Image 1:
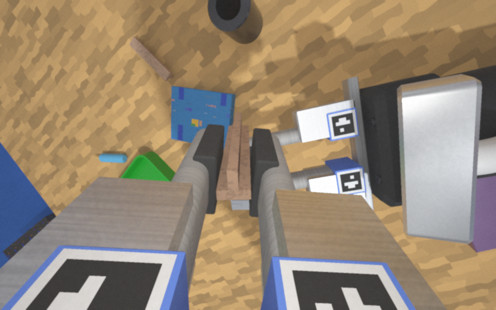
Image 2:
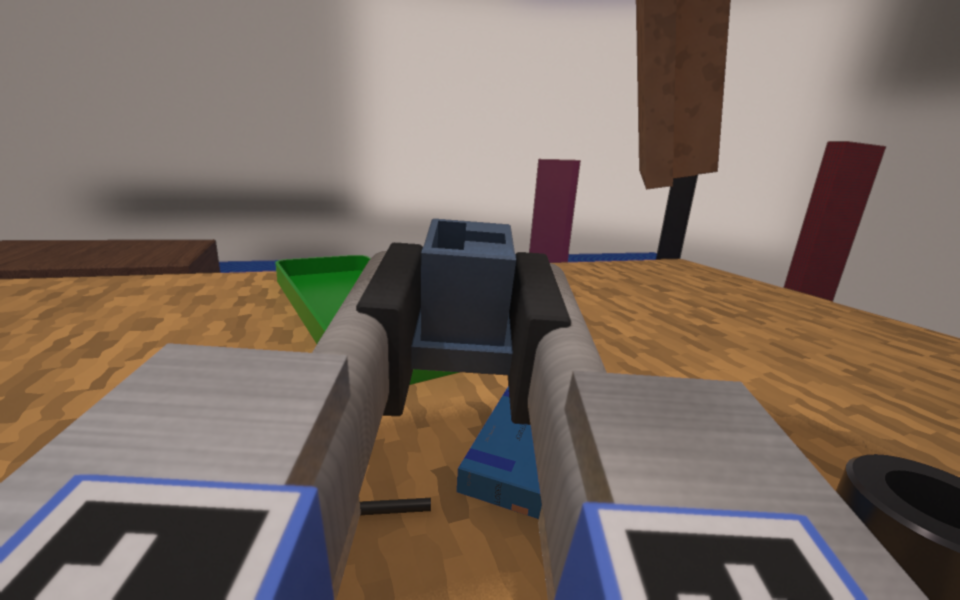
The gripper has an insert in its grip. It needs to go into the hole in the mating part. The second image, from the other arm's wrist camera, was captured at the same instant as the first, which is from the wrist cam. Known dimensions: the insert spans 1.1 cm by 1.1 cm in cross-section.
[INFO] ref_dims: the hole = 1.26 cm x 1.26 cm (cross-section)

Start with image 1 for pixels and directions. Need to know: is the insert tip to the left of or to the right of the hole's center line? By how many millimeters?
8 mm left
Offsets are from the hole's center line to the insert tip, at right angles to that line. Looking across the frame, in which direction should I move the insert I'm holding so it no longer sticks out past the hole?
To the right.
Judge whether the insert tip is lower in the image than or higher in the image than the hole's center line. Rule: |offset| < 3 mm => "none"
higher
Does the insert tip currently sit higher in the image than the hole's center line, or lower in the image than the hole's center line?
higher
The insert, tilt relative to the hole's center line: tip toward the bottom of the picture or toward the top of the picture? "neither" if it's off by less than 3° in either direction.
up
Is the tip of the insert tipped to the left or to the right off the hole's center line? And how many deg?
3.2° left
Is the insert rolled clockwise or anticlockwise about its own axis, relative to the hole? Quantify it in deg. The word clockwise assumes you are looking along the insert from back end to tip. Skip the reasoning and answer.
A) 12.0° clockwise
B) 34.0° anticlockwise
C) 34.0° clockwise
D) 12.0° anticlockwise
A
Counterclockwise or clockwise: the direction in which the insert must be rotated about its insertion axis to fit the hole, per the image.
counterclockwise
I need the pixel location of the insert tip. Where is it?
[238, 122]
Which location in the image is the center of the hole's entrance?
[253, 172]
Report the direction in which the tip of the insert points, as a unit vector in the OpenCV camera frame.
[-0.01, -0.47, 0.88]
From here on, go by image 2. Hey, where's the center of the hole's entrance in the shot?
[470, 235]
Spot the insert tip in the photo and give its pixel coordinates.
[677, 174]
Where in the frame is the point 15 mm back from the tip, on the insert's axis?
[680, 73]
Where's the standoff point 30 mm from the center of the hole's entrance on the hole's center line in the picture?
[484, 36]
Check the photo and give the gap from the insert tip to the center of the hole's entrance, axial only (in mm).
13
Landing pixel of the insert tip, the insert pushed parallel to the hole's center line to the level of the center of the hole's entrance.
[654, 248]
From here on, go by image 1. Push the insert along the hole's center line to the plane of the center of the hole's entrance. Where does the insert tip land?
[240, 121]
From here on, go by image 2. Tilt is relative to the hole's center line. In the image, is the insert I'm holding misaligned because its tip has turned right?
Yes
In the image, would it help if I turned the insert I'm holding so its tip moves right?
No
